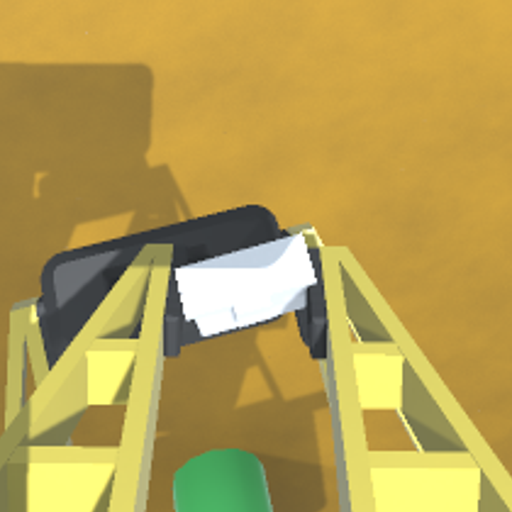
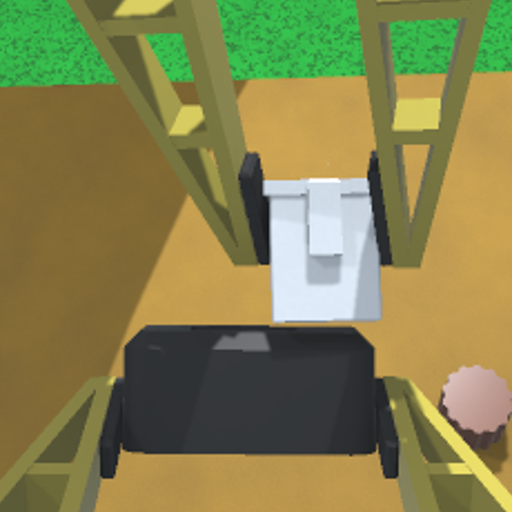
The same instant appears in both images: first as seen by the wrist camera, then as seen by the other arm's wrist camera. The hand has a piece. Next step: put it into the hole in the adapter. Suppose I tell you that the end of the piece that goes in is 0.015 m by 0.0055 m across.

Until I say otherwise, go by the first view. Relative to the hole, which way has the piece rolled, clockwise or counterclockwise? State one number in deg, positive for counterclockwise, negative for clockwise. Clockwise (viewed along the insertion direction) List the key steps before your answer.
Across its leading end, its midline runs from [197, 317] to [300, 287]
Matched to the hole, that would run from [197, 316] to [301, 288]
So it's rolled about 1° counterclockwise
So: 1
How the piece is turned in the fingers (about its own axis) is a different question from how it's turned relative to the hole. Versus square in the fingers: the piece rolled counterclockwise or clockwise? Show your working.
Across its leading end, its midline runs from [197, 317] to [300, 287]
Square in the fingers, that would run from [195, 301] to [303, 302]
So it's rolled about 16° counterclockwise
So: counterclockwise
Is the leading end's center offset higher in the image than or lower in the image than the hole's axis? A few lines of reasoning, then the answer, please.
Leading end at [249, 302], hole at [159, 277]
Gap along the axis ≈ 1.8 mm
Pushed straight in, it lands at [249, 304]
Its miss has a component of 26.7 px down in the image
Scale that way ≈ 7.36 px/mm
Offset = 26.7 / 7.36 = 3.6 mm
So: lower
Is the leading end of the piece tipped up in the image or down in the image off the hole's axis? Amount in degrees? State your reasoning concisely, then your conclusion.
Leading end at [249, 302]
10 mm back along its center line: [247, 289]
If it were straight, that would be at [249, 290]
The difference has a component of 1.0 px up in the image
At about 7.93 px/mm, that's 1.0 / 7.93 = 0.1 mm
Its tail end leans asin(0.1 / 10) = 1° that way, so its leading end points down in the image
So: 1° down
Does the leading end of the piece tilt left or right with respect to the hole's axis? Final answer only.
right
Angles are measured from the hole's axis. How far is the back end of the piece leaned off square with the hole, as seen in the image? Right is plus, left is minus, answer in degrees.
-2°
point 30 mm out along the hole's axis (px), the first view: [141, 231]
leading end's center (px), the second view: [326, 321]
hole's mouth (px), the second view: [243, 328]
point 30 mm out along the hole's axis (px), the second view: [245, 123]
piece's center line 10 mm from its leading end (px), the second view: [323, 248]
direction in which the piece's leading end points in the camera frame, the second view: [0.02, 0.99, -0.15]
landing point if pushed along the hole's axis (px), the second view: [326, 333]
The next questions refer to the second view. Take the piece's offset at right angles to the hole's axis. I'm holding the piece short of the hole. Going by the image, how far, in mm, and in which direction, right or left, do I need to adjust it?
11.7 mm, left
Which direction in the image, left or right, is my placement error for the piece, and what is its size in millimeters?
Right, 11.7 mm
